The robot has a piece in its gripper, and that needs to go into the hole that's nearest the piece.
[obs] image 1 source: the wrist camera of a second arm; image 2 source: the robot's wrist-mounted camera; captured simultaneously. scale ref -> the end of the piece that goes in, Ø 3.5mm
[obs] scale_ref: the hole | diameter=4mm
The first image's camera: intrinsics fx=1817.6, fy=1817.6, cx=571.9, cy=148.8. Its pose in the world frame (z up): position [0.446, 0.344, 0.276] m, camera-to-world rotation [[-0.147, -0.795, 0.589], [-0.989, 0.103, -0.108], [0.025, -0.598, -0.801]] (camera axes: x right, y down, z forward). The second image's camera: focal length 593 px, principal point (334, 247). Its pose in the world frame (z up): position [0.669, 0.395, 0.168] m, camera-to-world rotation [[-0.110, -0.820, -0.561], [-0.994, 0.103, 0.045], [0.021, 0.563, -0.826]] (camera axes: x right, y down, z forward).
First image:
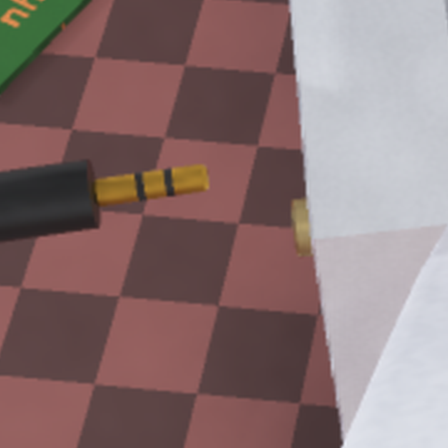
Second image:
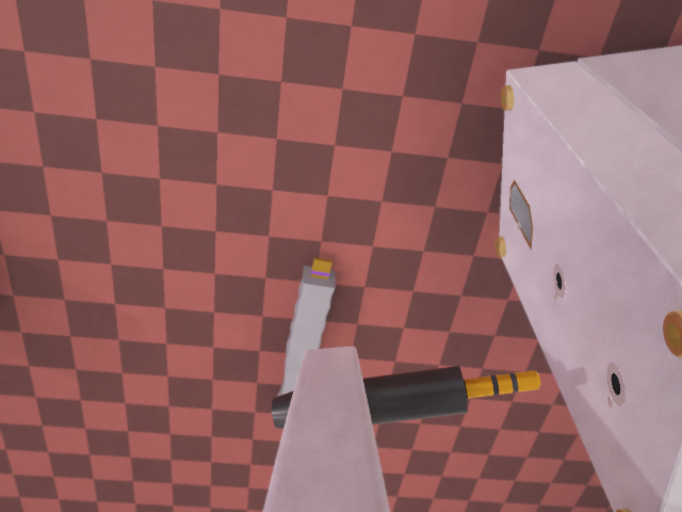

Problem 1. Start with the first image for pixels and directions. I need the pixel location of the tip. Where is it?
(208, 176)
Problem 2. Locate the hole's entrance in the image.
(309, 150)
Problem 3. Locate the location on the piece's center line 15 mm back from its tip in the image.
(85, 194)
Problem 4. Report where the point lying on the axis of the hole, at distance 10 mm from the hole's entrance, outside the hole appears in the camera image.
(227, 159)
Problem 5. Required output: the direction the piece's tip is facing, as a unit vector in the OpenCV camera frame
[0.98, -0.14, 0.14]
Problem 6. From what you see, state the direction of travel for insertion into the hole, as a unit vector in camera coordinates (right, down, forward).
[0.99, -0.11, 0.11]
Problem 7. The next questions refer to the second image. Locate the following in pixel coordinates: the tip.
(538, 379)
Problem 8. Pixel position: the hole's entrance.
(615, 384)
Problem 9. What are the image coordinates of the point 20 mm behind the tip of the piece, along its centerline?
(430, 393)
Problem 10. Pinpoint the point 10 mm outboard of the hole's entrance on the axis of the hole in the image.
(559, 389)
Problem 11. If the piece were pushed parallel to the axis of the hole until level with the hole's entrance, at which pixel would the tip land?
(609, 372)
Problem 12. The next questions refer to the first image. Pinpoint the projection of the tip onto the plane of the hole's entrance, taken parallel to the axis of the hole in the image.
(311, 165)
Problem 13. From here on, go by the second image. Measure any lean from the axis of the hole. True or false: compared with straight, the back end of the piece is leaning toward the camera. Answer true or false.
false
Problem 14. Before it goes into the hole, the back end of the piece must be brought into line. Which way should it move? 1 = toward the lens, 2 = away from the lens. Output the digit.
1
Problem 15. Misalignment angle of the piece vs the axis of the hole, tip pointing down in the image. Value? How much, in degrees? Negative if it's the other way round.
-2
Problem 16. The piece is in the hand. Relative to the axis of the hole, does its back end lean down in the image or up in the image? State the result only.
Down
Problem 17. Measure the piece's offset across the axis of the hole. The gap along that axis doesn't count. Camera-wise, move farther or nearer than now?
Nearer
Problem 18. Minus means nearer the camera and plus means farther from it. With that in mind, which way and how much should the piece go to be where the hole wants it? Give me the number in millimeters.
-2.0 mm
